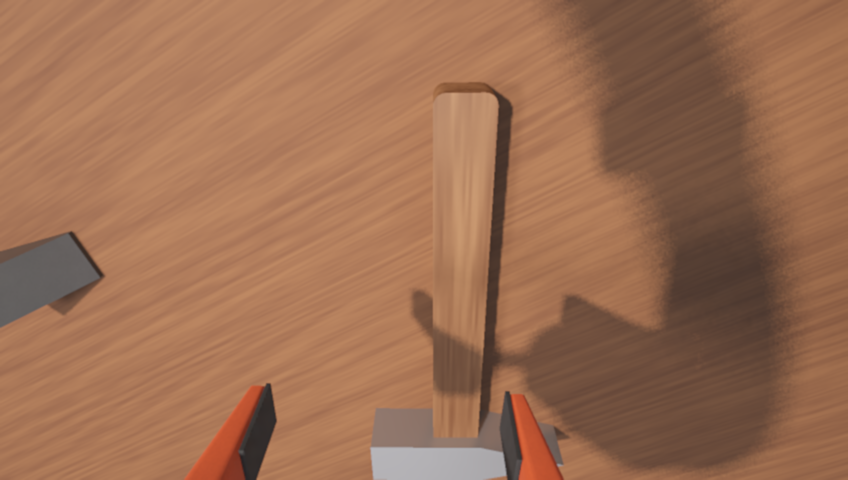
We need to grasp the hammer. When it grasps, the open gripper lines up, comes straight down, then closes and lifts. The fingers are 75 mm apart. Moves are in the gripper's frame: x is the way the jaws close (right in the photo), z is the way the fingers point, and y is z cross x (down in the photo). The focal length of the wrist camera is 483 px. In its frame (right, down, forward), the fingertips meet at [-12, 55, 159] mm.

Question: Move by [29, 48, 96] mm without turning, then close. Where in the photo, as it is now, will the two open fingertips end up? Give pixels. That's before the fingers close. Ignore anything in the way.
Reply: [387, 332] and [523, 336]

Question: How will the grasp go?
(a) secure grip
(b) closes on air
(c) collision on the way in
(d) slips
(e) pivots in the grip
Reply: e

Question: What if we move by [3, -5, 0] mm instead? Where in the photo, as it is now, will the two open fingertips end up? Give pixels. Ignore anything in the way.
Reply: [282, 390] and [513, 398]

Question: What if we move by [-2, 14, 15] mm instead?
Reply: [285, 397] and [487, 404]

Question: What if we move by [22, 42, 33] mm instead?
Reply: [359, 413] and [533, 419]

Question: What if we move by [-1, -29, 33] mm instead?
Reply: [287, 274] and [495, 281]
